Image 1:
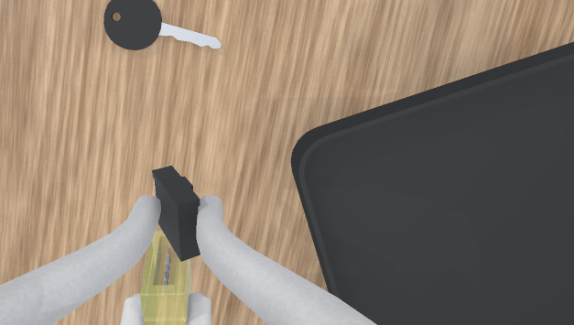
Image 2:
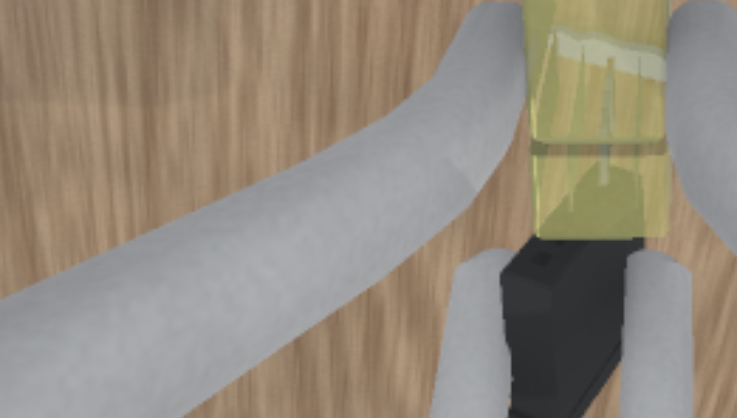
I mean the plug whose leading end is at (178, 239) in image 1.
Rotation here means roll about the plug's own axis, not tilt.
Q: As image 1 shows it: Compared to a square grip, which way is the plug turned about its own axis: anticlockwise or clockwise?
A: anticlockwise
